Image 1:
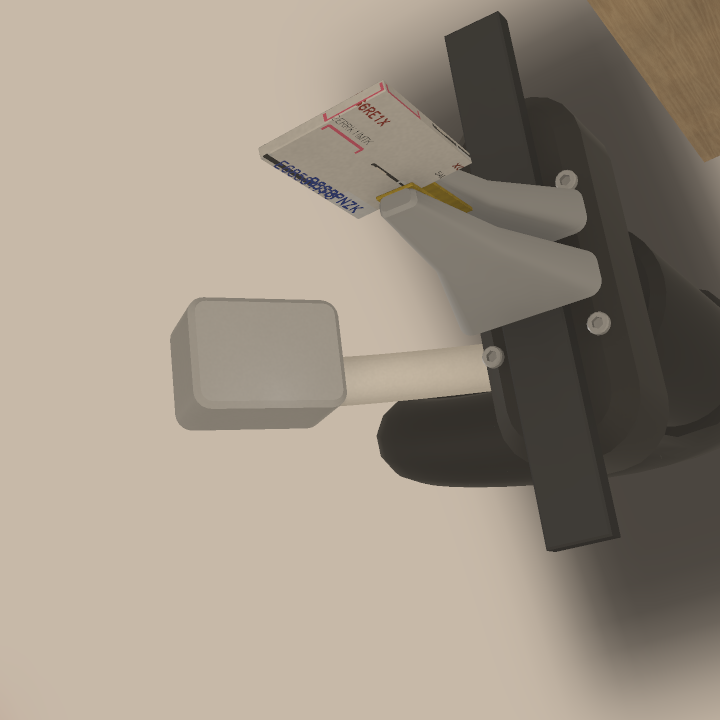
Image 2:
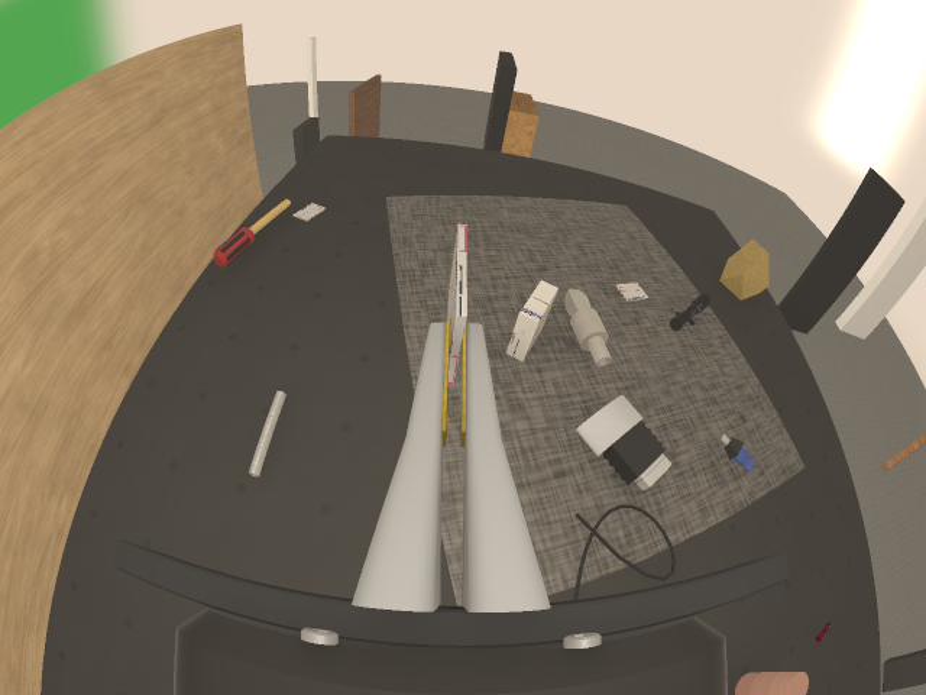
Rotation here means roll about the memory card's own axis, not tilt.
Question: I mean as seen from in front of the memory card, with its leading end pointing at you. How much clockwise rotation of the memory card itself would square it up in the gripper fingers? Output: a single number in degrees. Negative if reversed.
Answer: 5
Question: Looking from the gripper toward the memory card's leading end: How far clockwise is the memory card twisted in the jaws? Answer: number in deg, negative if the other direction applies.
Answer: 5
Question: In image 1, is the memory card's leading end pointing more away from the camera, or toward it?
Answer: toward
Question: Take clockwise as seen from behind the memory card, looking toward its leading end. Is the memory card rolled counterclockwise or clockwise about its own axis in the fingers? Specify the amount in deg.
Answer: clockwise, 5 degrees
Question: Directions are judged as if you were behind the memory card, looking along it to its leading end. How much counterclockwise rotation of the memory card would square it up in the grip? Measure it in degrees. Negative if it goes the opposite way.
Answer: 5
